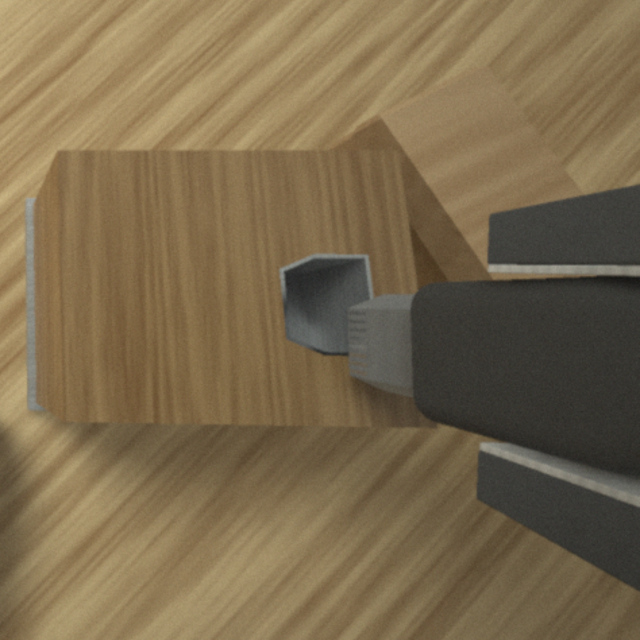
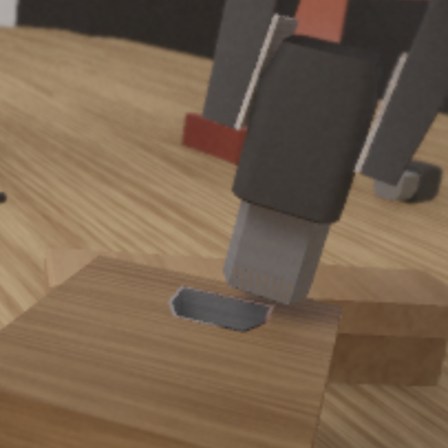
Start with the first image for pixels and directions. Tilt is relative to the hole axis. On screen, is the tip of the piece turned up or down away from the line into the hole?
up

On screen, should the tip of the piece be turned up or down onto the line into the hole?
down

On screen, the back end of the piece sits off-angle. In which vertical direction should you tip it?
Up

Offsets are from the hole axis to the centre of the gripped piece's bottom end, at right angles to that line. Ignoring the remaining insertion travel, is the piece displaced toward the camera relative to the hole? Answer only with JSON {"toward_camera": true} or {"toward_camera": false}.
{"toward_camera": false}

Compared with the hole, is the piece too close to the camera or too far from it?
Too far

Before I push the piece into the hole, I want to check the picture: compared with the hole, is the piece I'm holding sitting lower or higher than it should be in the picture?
lower

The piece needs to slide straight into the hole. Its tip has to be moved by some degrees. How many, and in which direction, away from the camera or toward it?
5 degrees, toward the camera.

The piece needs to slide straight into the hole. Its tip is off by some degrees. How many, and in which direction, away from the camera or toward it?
5 degrees, away from the camera.
